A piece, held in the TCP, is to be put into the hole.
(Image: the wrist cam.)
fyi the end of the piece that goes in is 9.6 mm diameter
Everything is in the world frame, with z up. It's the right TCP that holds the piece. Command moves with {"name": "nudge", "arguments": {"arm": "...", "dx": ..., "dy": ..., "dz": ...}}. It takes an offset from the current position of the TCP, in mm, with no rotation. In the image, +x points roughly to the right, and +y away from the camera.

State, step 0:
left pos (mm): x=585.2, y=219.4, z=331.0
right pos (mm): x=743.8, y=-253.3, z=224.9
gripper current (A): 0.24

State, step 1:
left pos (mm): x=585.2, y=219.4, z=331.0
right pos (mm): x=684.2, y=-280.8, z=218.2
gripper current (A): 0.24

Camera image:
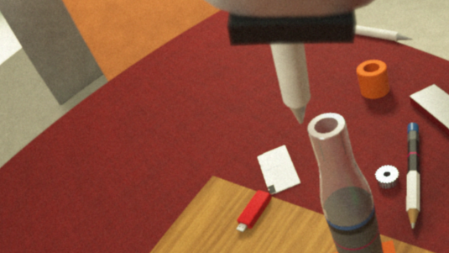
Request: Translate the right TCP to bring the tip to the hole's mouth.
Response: {"name": "nudge", "arguments": {"arm": "right", "dx": 11.2, "dy": -4.5, "dz": -1.7}}
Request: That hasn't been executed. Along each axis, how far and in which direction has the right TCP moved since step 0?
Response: x=-59.6, y=-27.5, z=-6.7
